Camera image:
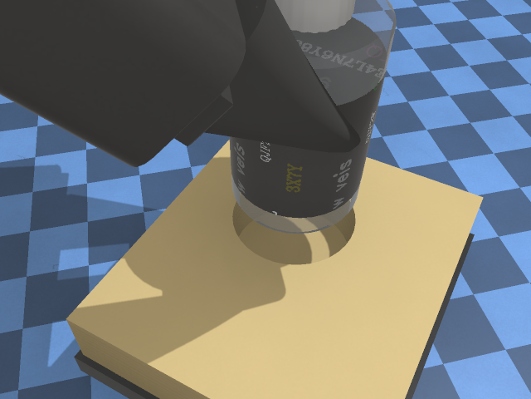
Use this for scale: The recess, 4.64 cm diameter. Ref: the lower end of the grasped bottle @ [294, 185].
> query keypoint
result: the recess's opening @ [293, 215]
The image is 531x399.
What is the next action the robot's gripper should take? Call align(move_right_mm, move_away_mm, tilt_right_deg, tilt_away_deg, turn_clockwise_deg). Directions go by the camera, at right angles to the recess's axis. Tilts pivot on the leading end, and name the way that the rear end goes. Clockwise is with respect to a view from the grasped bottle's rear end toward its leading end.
align(0.2, -1.2, -1, 5, 0)
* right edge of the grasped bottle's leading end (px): [351, 188]
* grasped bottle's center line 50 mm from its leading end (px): [304, 75]
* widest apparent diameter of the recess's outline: 123 px
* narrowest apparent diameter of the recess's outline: 91 px
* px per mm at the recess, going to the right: 2.6
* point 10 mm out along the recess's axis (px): [294, 197]
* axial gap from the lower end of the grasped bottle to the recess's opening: 15 mm
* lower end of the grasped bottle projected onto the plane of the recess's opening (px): [293, 213]
